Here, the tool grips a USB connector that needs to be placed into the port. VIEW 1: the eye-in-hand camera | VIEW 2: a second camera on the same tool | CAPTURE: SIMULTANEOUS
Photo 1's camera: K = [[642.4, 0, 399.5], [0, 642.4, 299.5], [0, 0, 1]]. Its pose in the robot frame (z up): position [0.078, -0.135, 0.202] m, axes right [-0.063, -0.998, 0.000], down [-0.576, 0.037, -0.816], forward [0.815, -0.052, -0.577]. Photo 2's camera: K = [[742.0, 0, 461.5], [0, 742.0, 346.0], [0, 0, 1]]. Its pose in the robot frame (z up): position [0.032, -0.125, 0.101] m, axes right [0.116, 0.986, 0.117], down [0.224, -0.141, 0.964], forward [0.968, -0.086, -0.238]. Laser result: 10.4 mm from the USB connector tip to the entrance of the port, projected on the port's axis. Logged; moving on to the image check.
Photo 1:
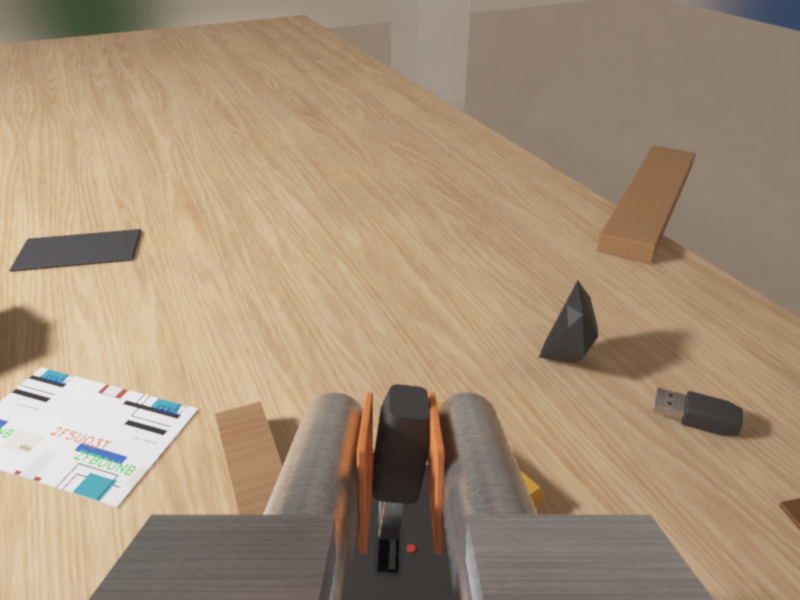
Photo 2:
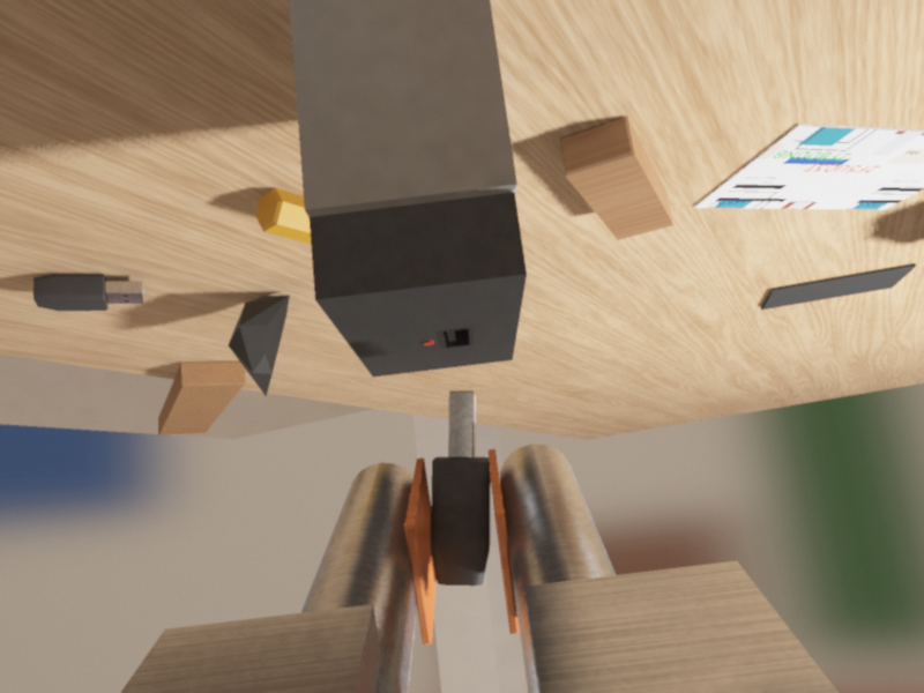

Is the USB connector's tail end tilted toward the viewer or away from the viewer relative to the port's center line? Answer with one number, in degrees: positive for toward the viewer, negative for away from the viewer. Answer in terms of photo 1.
-6.2
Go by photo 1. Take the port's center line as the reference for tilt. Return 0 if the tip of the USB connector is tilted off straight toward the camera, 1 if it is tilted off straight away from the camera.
0
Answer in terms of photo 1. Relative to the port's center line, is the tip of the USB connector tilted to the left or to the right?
left
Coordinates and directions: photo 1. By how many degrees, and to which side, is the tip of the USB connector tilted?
7.9° to the left
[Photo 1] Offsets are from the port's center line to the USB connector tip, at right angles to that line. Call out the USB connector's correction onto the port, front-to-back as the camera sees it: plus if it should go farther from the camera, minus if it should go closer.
-0.7 mm
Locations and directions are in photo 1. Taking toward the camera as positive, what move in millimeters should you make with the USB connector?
0.7 mm
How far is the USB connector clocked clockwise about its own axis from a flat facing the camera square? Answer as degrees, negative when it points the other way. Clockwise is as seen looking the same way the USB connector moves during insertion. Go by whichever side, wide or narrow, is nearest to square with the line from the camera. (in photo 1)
-7.4
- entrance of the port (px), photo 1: (388,548)
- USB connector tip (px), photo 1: (388,518)
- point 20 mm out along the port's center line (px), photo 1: (387,494)
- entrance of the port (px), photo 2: (456,338)
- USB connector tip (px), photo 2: (463,392)
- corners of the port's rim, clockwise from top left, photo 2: (441,331), (468,328), (469,344), (444,347)
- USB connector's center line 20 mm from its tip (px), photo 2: (461,501)
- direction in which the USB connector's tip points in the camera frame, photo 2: [0.01, -0.99, 0.12]
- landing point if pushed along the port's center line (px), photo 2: (456,339)
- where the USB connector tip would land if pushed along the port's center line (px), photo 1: (388,546)
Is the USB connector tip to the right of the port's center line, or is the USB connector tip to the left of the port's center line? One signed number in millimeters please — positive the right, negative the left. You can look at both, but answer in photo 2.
0.0
